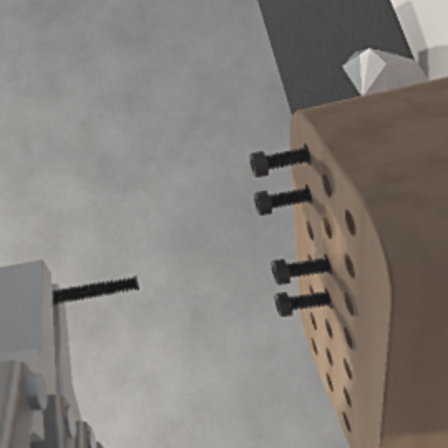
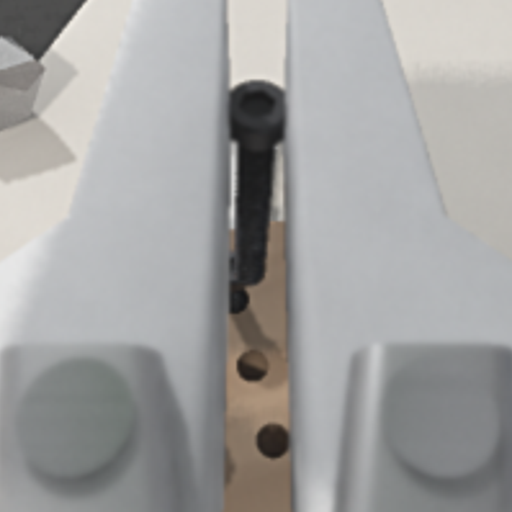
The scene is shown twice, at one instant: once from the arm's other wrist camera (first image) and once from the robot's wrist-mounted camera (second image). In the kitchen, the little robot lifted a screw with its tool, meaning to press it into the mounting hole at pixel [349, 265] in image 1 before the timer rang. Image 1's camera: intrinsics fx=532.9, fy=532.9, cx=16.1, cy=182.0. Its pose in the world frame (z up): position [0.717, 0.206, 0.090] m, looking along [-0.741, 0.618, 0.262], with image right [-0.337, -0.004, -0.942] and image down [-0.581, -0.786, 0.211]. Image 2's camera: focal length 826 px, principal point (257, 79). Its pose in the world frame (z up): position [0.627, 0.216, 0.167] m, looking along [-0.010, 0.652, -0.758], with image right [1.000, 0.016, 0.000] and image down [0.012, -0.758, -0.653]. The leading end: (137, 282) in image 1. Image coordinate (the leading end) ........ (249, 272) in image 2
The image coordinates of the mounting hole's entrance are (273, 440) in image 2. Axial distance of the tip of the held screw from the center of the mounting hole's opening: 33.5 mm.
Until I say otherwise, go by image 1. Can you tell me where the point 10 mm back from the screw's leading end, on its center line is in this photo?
(84, 291)
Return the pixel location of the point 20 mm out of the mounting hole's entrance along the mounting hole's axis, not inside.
(219, 286)
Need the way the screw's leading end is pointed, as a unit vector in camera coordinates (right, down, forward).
[0.95, -0.22, -0.22]
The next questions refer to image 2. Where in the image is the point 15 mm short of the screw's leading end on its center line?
(253, 185)
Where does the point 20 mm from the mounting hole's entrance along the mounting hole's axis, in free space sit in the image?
(275, 376)
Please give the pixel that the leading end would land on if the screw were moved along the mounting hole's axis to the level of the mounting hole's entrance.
(251, 403)
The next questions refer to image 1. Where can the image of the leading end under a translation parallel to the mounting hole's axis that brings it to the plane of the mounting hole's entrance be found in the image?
(337, 250)
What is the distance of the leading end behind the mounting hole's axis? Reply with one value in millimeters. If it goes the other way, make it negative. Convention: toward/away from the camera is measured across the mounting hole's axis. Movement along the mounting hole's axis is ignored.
4.3
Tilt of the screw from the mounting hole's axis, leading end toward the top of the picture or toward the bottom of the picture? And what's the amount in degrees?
1° up
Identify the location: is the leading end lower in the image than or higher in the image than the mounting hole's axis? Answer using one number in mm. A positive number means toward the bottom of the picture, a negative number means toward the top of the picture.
-2.8
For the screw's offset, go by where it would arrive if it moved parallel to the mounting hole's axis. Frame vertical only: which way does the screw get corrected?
Toward the bottom
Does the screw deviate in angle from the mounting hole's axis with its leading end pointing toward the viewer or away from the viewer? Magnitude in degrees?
2° away
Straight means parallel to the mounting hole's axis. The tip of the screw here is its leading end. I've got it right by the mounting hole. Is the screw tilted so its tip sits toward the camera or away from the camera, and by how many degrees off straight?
Tip away from the camera, 2°
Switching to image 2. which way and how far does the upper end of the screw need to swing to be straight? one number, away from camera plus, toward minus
+2°
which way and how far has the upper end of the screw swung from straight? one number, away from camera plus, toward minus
-2°
